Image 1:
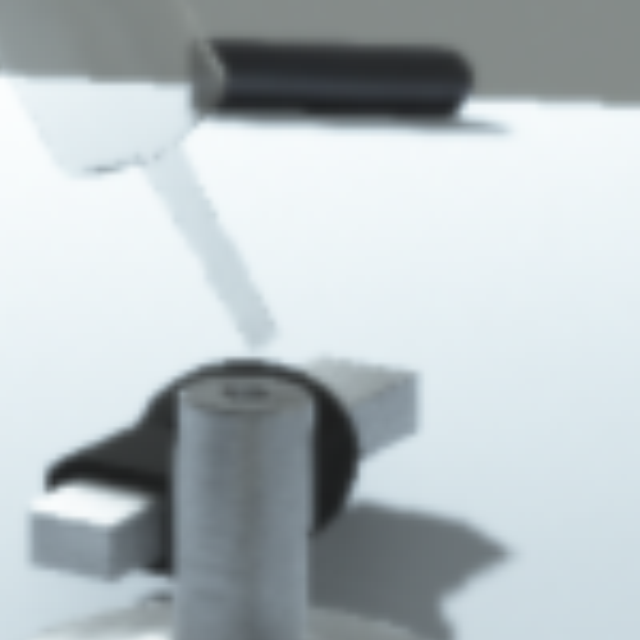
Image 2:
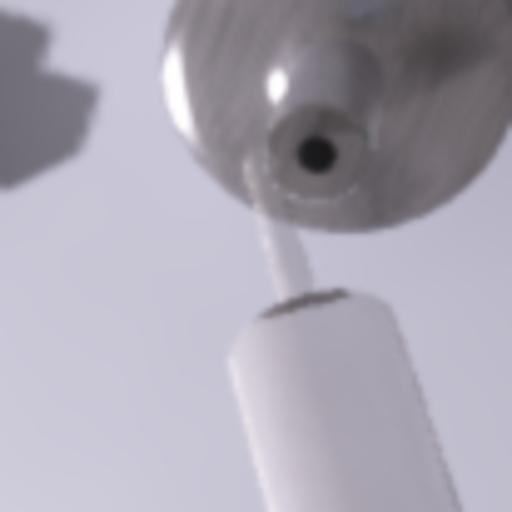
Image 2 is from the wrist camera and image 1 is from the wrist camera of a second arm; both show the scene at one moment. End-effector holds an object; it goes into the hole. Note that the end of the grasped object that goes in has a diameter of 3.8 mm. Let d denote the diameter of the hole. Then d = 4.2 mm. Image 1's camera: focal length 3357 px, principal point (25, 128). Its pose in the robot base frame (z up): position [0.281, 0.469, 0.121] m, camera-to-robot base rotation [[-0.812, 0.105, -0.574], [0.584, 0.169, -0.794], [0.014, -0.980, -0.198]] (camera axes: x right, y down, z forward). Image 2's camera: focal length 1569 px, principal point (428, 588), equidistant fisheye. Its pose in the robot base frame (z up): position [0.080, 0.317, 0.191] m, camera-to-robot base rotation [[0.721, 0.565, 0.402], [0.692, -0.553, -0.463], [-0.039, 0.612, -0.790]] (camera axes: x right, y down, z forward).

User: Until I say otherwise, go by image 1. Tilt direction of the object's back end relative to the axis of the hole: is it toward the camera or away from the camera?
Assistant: toward
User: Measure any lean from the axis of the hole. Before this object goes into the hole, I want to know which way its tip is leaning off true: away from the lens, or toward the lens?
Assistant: Away from the lens
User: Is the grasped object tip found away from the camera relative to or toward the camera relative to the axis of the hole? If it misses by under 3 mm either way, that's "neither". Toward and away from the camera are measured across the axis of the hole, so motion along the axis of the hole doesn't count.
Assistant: away
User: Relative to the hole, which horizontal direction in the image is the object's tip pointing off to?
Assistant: Right
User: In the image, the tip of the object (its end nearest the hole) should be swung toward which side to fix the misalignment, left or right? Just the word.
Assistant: left
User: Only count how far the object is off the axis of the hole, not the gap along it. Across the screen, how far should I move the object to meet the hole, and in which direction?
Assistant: 1.4 mm to the left
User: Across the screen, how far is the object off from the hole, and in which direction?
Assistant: 1.4 mm to the right
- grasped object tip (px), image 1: (263, 339)
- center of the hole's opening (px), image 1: (245, 393)
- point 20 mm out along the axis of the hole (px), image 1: (252, 157)
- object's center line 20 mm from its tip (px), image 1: (158, 151)
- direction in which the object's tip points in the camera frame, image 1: [0.46, 0.80, 0.39]
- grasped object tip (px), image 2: (257, 159)
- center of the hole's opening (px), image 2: (316, 154)
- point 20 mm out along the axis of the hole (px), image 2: (293, 238)
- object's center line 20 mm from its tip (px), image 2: (305, 315)
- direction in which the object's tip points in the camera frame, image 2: [-0.28, -0.86, 0.42]
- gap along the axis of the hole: 3.2 mm
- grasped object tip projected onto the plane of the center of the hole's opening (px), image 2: (261, 147)
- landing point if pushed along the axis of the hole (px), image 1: (262, 376)
